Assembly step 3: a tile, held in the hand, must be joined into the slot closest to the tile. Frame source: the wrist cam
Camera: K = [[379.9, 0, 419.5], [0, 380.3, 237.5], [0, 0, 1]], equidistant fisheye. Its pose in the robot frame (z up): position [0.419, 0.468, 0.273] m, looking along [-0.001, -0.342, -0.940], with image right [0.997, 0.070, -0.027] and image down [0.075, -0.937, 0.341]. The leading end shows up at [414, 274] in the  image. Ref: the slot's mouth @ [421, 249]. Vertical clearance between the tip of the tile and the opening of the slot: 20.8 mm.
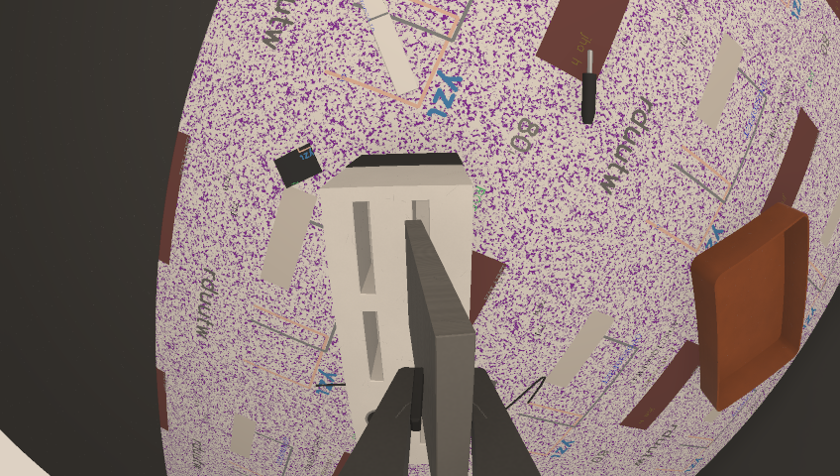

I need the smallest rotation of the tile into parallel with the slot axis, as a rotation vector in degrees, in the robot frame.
[7, -6, 0]
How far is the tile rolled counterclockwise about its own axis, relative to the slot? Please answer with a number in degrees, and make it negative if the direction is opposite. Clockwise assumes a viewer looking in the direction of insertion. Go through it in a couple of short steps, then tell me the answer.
Across its leading end, its midline runs from [406, 274] to [422, 273]
Matched to the slot, that would run from [406, 274] to [422, 273]
So it's rolled about 0°
Answer: 0
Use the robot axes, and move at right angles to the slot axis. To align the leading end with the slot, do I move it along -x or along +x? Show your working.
Move right ≈ 2.1 mm, along [1.00, 0.00, 0.00]
Move to the far side ≈ -2.6 mm, along [0.00, -1.00, 0.00]
x: 2.1 × 1.0 + -2.6 × 0.0 = 2.1 mm
Answer: +x
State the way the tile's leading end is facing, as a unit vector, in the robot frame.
[-0.11, -0.12, -0.99]
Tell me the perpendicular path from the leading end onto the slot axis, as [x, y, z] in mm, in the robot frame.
[2.1, 2.6, 0.0]
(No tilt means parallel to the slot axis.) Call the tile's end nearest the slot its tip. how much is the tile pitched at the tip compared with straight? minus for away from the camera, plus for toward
-7°
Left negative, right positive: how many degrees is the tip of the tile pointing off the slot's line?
-6°
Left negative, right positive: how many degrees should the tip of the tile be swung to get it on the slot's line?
6°
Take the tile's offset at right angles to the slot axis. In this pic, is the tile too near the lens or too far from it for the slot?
Too far
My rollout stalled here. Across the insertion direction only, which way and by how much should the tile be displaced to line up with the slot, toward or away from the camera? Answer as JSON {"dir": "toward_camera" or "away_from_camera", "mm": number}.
{"dir": "toward_camera", "mm": 2.6}
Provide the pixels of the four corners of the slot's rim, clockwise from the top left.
[412, 201], [428, 201], [429, 294], [414, 294]
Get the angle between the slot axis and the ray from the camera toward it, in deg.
22
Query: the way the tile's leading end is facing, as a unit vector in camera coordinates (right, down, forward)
[-0.09, -0.23, 0.97]
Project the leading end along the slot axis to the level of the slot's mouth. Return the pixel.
[416, 254]
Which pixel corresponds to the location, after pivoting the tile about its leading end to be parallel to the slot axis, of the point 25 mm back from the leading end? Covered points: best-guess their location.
[411, 304]
